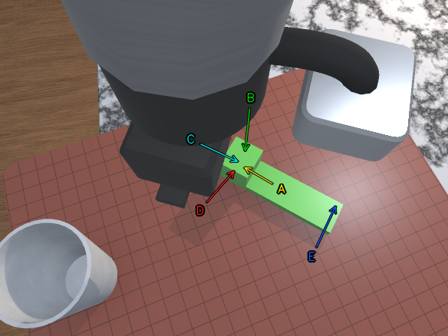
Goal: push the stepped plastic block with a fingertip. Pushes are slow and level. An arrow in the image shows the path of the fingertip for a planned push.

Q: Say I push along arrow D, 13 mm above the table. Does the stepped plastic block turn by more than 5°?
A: Yes
